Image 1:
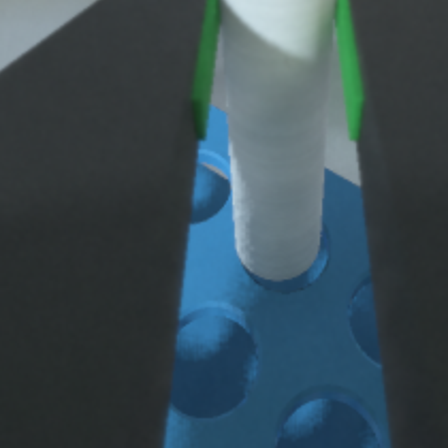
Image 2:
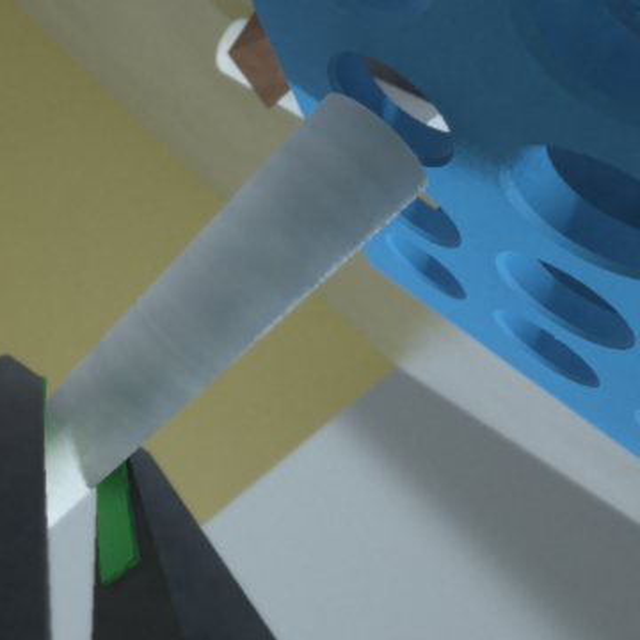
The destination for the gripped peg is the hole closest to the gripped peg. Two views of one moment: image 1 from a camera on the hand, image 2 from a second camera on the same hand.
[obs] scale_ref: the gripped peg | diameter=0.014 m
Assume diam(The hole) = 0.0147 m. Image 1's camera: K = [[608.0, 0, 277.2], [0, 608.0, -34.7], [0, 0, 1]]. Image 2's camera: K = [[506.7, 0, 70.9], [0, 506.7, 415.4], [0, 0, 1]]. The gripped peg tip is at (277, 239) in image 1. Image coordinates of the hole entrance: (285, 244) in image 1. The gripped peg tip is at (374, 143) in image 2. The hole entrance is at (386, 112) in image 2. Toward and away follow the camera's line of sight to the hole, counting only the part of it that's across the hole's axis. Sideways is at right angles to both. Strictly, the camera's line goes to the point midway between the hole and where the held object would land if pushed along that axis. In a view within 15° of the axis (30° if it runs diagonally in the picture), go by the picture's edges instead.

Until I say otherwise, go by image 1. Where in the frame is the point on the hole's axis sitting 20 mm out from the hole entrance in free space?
(285, 174)
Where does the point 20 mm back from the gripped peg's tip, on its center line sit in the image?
(277, 159)
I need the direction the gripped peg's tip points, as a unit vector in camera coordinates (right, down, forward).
[0.00, 0.83, 0.55]
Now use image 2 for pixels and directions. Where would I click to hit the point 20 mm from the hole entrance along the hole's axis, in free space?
(238, 268)
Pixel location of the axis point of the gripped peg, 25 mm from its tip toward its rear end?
(196, 319)
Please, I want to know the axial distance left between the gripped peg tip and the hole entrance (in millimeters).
2.5 mm
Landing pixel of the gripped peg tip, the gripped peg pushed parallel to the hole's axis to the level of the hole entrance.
(395, 121)
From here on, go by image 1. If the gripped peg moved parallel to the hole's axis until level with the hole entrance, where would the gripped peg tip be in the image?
(277, 247)
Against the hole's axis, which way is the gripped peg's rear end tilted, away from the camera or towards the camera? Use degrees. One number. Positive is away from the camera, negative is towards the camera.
+3
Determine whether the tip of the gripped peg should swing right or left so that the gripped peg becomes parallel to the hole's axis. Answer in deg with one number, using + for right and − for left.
0
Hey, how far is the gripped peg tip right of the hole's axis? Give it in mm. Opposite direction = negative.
-1.2
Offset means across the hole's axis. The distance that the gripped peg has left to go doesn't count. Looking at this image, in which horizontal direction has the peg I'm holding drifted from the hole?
To the left.
